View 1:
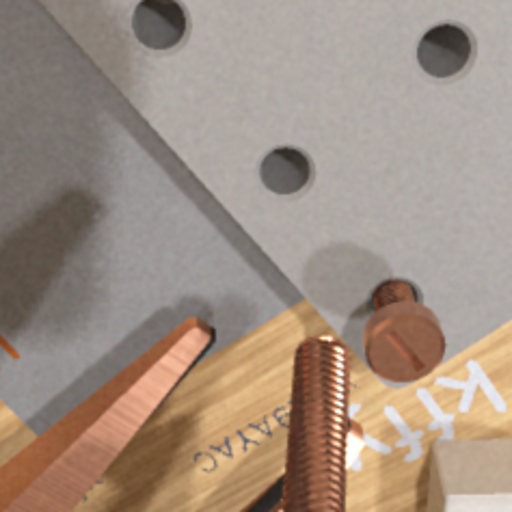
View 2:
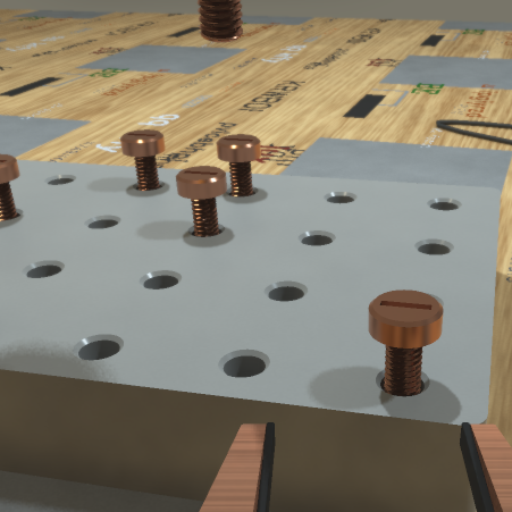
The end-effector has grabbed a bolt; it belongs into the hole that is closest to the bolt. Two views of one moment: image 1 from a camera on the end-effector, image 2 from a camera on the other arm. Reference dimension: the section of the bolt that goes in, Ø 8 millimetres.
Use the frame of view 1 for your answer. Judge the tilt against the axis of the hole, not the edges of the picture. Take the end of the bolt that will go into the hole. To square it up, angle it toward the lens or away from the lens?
Away from the lens
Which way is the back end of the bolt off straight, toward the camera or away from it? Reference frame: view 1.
Away from the camera, by 11°.
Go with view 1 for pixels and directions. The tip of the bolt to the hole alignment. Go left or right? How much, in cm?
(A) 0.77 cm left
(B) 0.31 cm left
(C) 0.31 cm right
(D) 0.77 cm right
B
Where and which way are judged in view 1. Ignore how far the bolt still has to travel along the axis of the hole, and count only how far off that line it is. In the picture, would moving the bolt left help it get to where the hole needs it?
Yes
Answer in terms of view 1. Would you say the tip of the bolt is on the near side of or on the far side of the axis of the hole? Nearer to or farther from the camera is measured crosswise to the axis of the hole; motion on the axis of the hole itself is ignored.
Near side
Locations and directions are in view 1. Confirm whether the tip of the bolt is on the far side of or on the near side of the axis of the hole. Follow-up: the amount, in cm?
Near side, 0.25 cm
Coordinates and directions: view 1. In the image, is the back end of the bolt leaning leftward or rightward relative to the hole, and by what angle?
Leftward, 7°
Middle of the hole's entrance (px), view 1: [284, 173]
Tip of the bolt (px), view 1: [322, 354]
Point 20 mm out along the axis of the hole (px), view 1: [288, 219]
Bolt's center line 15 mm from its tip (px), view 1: [317, 433]
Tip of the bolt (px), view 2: [221, 34]
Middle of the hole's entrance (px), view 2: [244, 363]
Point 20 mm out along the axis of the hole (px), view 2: [237, 283]
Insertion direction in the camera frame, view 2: [0.02, 0.86, 0.50]
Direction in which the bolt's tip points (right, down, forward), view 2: [-0.03, 0.74, 0.67]
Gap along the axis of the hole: 6.91 cm
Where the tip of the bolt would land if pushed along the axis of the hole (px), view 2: [247, 353]
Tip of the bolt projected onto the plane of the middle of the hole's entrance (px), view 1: [300, 159]
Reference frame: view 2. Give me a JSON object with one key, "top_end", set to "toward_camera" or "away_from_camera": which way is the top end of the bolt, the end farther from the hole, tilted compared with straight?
{"top_end": "toward_camera"}
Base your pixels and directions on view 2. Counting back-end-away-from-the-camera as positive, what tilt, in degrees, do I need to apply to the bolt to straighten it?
12 degrees
